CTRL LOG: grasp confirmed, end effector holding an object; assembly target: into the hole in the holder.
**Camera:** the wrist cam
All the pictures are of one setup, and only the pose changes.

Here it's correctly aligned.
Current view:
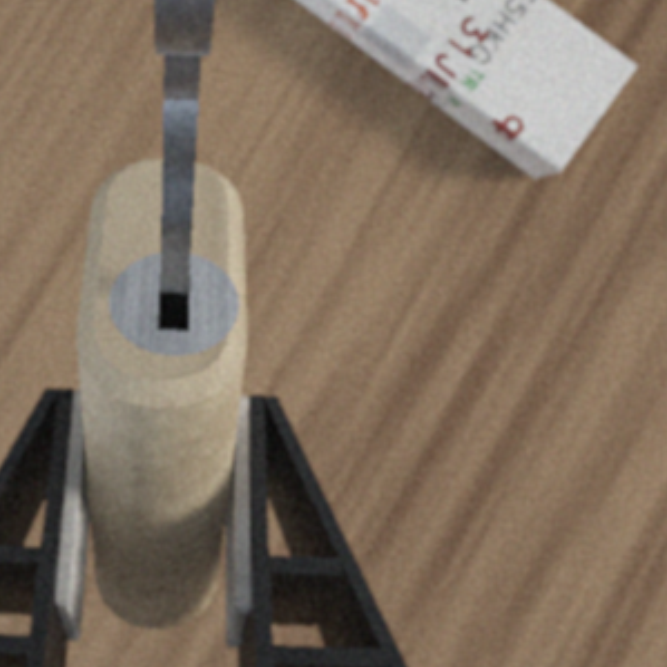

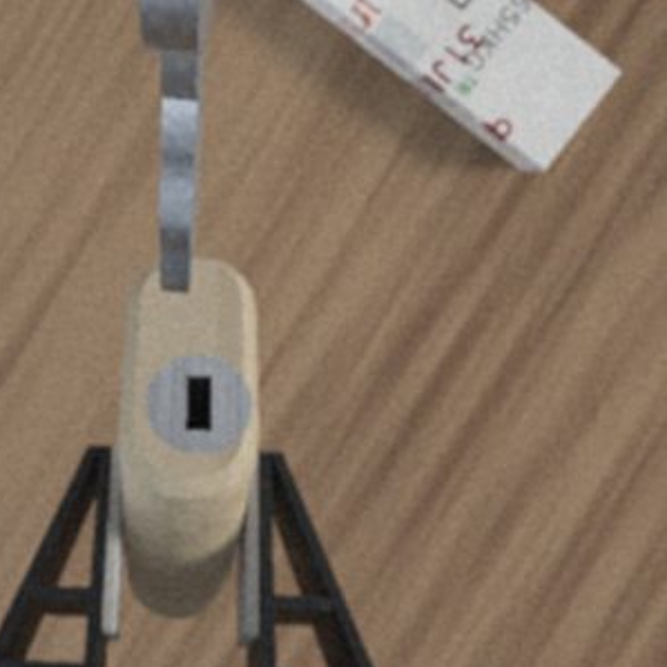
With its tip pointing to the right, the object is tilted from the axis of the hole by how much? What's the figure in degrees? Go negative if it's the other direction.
0

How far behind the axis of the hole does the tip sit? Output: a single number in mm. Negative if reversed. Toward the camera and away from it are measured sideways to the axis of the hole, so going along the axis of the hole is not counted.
-1.3

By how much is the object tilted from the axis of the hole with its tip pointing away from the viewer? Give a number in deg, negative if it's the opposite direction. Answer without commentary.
-7

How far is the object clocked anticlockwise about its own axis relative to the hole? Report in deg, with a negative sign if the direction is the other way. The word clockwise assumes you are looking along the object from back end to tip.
-6
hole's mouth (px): [199, 402]
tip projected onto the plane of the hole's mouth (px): [170, 410]
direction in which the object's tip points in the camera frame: [-0.02, 0.72, 0.69]

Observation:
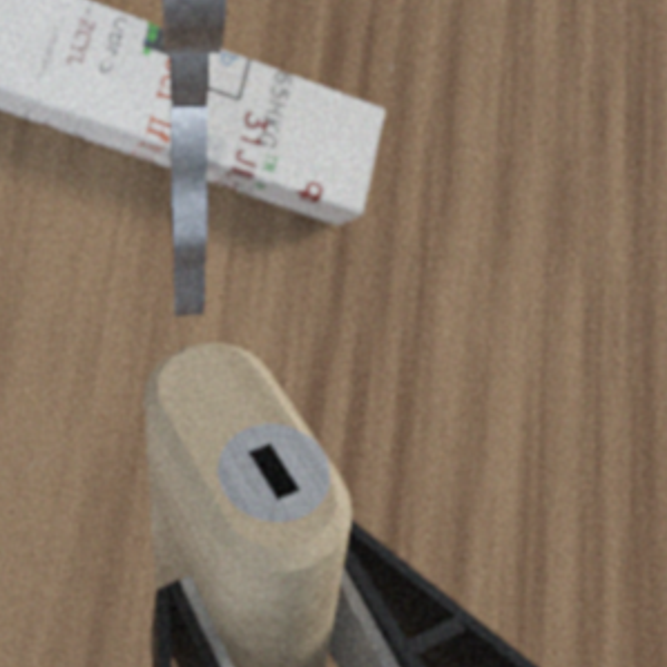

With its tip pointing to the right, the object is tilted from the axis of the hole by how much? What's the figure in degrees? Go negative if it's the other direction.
0

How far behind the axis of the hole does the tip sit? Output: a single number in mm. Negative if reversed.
-2.7

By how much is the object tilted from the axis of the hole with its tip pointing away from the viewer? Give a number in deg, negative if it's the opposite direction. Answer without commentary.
0

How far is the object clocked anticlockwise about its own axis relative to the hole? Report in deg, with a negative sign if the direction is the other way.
-23
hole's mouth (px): [273, 471]
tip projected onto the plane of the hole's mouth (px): [191, 487]
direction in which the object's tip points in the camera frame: [0.01, 0.77, 0.64]

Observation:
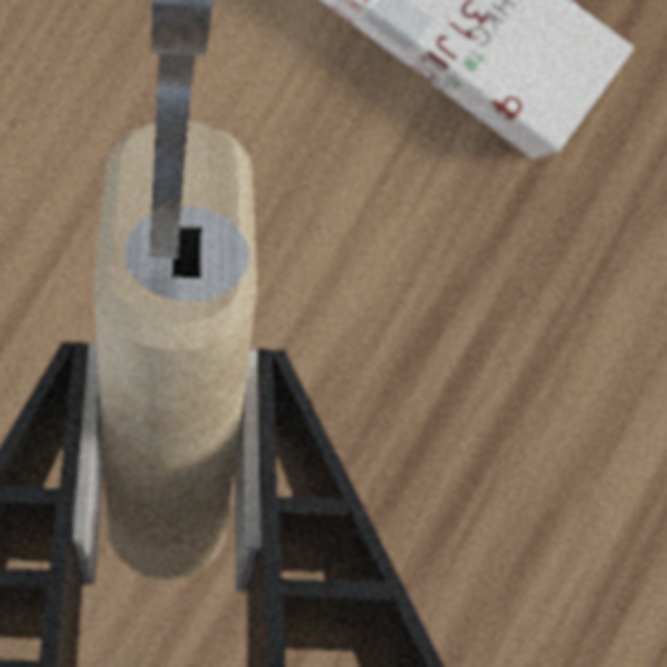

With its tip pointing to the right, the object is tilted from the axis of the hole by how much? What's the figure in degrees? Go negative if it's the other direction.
-2

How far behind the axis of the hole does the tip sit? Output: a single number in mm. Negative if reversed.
-2.0

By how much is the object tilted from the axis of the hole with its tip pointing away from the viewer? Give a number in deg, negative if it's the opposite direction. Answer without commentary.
6

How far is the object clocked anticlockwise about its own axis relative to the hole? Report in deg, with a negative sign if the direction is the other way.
0
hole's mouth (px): [187, 252]
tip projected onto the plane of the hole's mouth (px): [162, 266]
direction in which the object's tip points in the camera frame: [-0.04, 0.64, 0.76]

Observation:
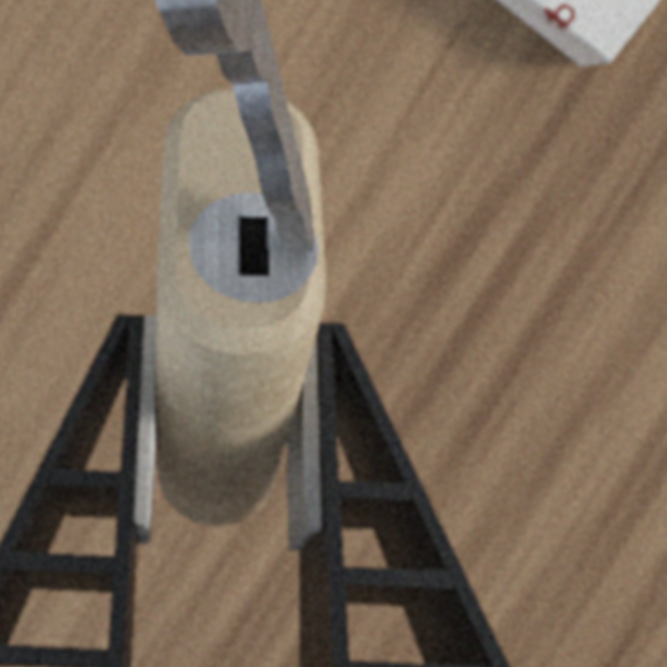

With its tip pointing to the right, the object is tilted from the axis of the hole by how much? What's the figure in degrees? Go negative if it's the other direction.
16

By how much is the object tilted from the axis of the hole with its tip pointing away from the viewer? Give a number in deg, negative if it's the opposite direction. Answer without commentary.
0

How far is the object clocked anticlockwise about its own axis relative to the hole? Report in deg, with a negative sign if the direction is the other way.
-5
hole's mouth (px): [253, 245]
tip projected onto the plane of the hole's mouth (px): [299, 247]
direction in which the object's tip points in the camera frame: [0.26, 0.63, 0.73]

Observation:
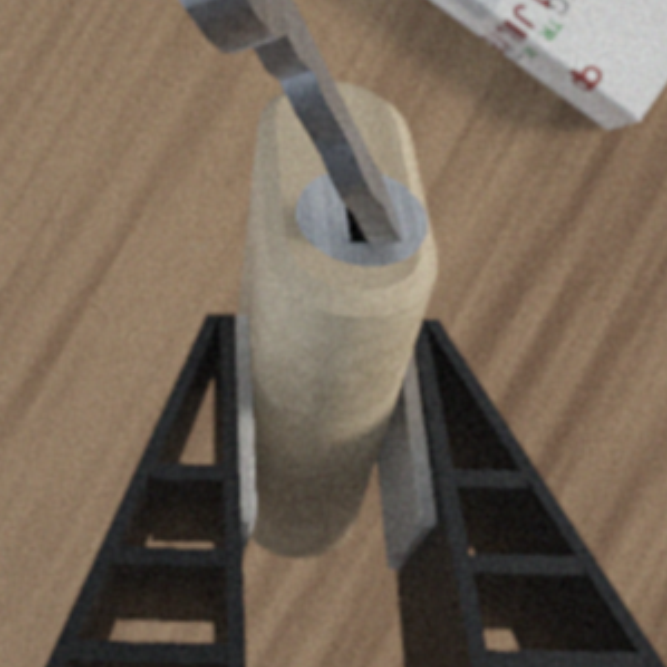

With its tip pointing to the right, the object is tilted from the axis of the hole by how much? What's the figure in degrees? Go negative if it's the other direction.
25

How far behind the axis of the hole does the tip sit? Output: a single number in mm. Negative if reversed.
-2.5

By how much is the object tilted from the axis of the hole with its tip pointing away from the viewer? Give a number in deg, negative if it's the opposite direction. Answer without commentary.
12

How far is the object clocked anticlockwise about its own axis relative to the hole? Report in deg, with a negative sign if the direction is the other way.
-1
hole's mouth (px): [361, 216]
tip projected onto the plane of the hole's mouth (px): [385, 242]
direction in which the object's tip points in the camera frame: [0.44, 0.61, 0.66]

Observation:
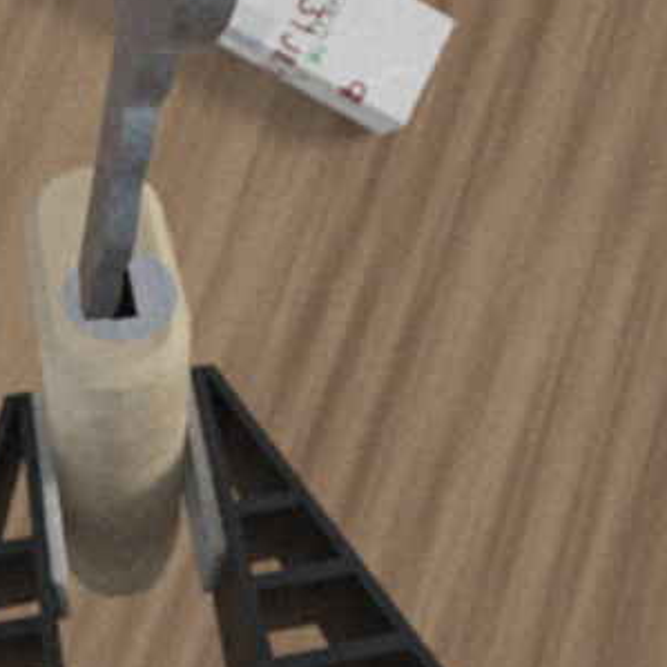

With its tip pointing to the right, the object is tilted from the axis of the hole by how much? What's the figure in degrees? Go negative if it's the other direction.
-9

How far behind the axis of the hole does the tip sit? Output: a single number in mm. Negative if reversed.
-11.7

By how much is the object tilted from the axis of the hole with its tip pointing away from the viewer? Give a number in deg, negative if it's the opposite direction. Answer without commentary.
-5

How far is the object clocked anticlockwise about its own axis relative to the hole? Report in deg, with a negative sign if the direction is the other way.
4
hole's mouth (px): [120, 294]
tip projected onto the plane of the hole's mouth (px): [100, 388]
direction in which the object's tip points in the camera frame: [-0.17, 0.77, 0.61]

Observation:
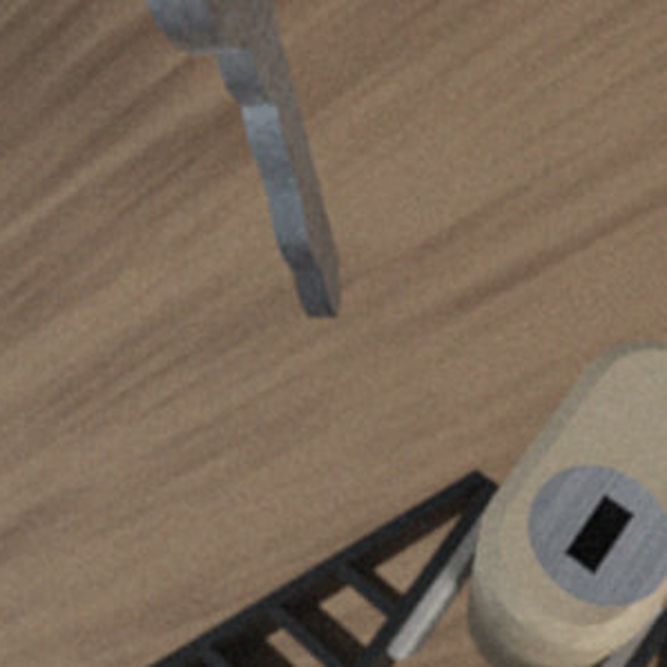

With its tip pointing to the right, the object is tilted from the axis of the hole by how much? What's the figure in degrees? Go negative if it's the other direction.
9

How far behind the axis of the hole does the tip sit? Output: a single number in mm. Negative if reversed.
11.2

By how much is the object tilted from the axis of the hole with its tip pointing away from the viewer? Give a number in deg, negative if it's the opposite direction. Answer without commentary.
-19

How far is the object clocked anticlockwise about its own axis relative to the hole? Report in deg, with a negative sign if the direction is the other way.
30
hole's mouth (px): [599, 533]
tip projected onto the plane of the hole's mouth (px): [340, 379]
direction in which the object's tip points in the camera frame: [0.28, 0.76, 0.58]
